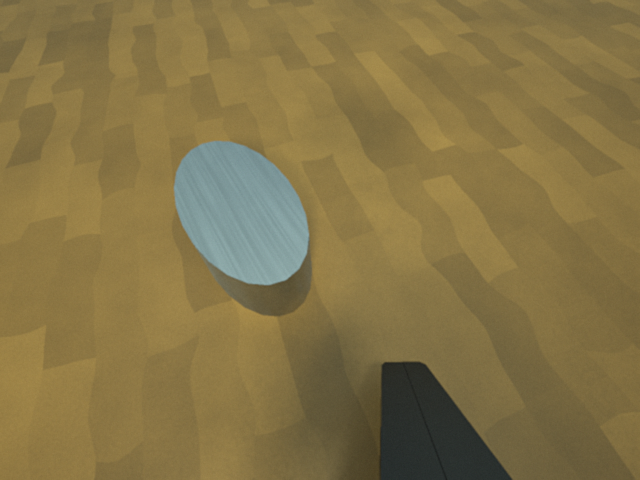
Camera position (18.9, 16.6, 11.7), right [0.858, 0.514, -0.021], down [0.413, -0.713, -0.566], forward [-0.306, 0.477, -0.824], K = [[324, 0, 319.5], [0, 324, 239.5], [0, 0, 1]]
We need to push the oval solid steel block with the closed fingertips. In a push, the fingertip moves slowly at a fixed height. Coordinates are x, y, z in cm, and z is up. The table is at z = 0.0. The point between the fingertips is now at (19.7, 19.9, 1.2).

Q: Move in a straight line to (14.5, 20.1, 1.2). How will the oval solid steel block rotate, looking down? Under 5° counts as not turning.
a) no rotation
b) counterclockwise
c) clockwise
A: c

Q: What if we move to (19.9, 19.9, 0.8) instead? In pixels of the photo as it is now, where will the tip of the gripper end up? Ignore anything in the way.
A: (406, 373)

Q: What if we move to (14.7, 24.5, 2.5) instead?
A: (335, 186)

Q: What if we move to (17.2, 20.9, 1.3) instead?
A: (347, 302)

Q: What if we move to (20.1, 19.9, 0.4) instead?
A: (411, 380)

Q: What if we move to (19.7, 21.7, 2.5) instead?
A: (433, 302)
